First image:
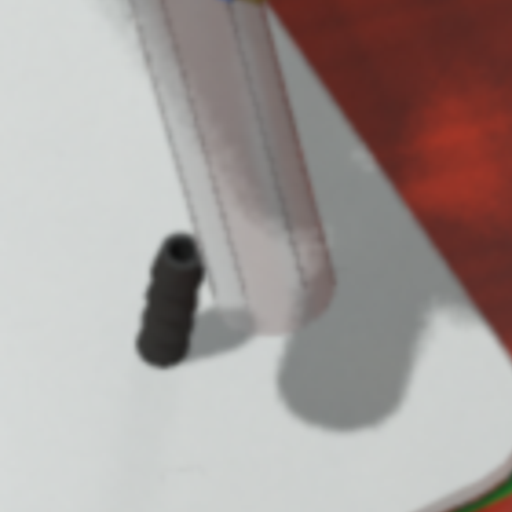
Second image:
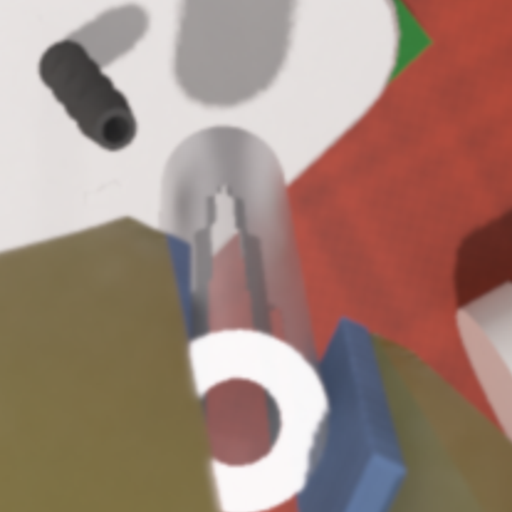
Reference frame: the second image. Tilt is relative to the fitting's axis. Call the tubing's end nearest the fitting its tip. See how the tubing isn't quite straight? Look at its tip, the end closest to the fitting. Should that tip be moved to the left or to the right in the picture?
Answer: Left

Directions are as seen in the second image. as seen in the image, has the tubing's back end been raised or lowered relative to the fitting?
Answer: it's been raised.

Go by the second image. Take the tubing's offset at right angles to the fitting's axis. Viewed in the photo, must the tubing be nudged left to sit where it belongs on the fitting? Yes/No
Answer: Yes

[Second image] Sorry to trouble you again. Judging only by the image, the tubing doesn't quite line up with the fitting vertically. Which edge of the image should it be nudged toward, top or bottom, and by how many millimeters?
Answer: Top, 5 mm

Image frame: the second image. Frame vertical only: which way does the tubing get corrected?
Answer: Toward the top
